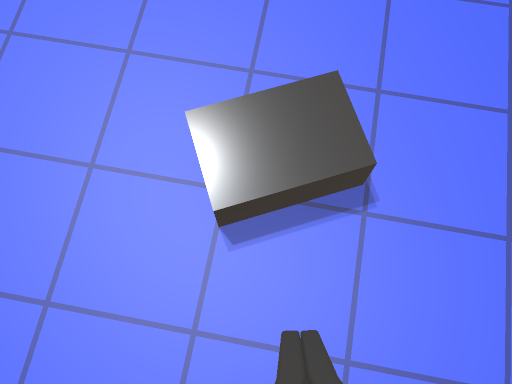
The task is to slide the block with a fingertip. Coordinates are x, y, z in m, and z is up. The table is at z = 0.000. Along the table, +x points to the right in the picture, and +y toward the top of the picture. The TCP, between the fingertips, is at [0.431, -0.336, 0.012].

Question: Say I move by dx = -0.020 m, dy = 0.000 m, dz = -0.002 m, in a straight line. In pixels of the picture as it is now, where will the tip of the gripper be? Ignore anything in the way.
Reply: [217, 360]

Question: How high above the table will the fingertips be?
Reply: 0.010 m

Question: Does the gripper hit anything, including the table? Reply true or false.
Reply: false

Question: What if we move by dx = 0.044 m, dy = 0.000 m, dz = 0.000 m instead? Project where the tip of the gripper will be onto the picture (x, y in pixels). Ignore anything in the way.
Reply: [482, 360]

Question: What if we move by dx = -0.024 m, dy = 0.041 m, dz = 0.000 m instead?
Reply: [207, 199]
